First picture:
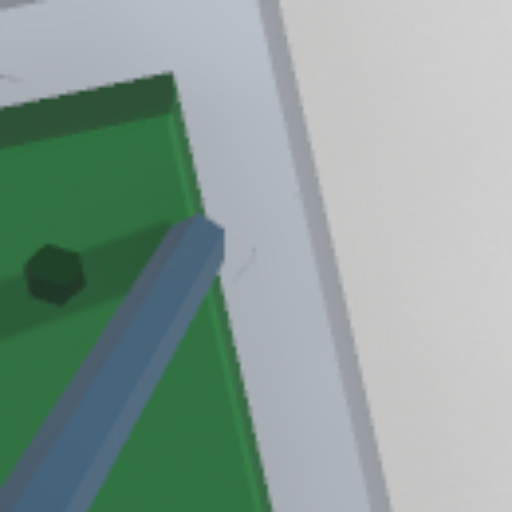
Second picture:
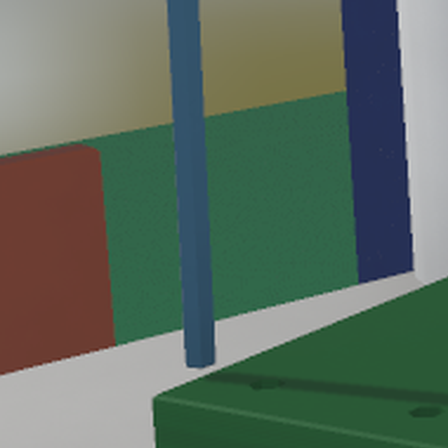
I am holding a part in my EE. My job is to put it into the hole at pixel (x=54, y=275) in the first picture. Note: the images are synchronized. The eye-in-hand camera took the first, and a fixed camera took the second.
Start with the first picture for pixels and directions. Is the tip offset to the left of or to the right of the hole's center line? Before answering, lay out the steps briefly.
Tip at (198, 242), hole at (54, 275)
Gap along the axis ≈ 1.4 mm
Pushed straight in, it lands at (198, 236)
Its miss has a component of 143.5 px to the right
Scale that way ≈ 16.4 px/mm
Offset = 143.5 / 16.4 = 8.8 mm
So: Right

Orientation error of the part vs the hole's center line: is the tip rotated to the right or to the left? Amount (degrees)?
Right, 7°

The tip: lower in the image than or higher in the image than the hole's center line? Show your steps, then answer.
Tip at (198, 242), hole at (54, 275)
Gap along the axis ≈ 1.4 mm
Pushed straight in, it lands at (198, 236)
Its miss has a component of 41.9 px toward the top of the picture
Scale that way ≈ 15.9 px/mm
Offset = 41.9 / 15.9 = 2.6 mm
So: Higher

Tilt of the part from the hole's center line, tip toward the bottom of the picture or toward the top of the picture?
Down
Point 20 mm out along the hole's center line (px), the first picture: (39, 370)
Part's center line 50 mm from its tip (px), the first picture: (68, 460)
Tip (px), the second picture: (200, 363)
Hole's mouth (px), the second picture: (266, 384)
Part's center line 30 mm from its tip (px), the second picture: (187, 107)
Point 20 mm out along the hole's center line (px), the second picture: (254, 206)
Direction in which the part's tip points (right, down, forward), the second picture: [-0.01, 0.96, 0.27]
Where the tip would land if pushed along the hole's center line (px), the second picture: (201, 375)

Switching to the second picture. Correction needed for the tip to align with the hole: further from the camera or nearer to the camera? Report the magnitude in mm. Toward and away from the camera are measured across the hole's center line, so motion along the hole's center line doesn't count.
Nearer, 5.9 mm

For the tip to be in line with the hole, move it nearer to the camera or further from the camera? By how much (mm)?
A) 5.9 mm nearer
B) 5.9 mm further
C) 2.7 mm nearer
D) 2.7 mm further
A

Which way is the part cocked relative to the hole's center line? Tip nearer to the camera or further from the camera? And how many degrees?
Further, 7°
